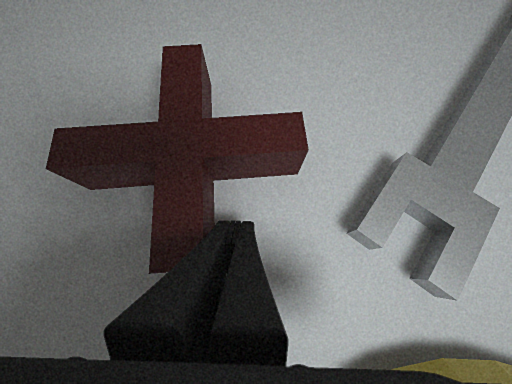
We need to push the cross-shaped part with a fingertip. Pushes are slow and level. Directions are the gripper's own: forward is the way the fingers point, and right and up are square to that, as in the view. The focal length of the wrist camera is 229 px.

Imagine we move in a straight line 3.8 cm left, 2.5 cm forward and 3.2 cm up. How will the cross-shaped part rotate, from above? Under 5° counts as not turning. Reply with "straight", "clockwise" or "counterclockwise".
clockwise

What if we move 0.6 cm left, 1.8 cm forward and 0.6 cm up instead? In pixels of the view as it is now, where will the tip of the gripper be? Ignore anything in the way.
(228, 207)

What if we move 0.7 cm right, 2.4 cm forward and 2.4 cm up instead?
(252, 174)

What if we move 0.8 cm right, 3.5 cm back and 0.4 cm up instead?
(250, 278)

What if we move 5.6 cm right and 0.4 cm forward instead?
(349, 233)
